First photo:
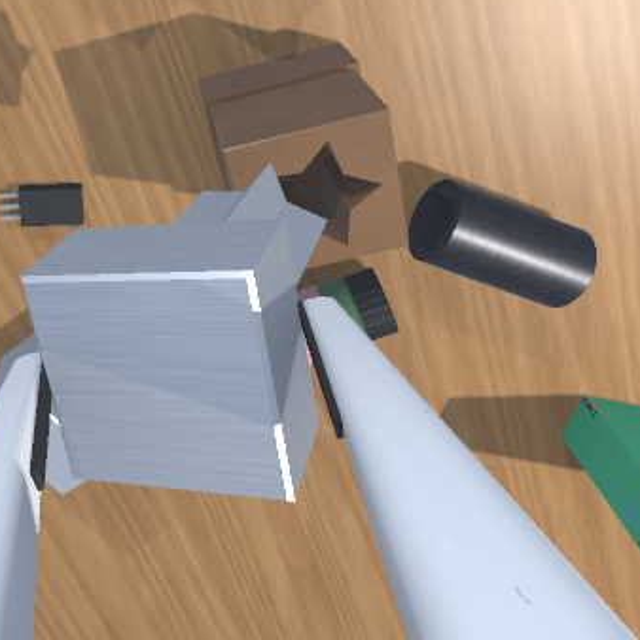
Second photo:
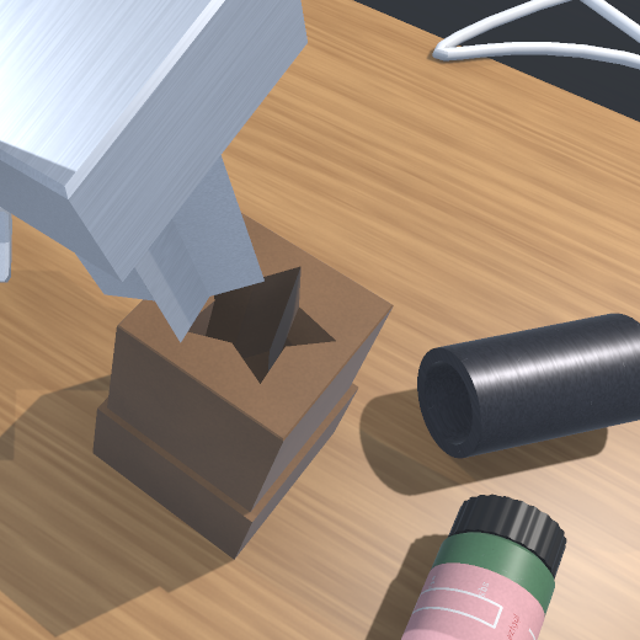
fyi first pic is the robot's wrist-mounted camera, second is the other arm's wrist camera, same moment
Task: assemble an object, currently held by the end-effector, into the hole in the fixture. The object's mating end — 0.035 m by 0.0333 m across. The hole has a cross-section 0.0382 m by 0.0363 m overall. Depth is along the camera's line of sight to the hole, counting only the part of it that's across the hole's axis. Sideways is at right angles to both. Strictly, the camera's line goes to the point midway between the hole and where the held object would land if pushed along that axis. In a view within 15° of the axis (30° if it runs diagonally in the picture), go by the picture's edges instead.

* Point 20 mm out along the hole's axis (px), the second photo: (274, 264)
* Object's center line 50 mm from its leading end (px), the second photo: (118, 137)
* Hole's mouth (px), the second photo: (257, 314)
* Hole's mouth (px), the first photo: (318, 199)
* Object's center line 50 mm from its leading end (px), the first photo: (207, 303)
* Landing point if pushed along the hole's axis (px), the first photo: (248, 180)

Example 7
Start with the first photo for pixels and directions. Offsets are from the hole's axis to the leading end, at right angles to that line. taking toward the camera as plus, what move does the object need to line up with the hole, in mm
-15.2 mm

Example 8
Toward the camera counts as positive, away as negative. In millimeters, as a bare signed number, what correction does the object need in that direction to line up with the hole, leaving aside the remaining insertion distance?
-15.2

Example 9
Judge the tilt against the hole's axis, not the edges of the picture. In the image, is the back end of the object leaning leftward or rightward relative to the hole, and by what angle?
Leftward, 19°

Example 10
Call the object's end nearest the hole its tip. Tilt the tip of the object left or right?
Left
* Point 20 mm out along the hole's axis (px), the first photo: (333, 229)

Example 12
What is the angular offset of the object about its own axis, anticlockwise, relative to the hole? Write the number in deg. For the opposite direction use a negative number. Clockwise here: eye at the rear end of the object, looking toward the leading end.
-2
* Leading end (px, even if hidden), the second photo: (184, 266)

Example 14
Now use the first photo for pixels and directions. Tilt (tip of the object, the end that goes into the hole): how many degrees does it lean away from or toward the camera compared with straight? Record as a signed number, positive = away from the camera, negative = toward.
13°

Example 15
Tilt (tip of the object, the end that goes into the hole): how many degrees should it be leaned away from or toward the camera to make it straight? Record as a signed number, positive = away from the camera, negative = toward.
-13°
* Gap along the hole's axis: 27.9 mm
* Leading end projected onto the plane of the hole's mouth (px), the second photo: (169, 338)
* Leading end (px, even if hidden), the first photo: (261, 221)
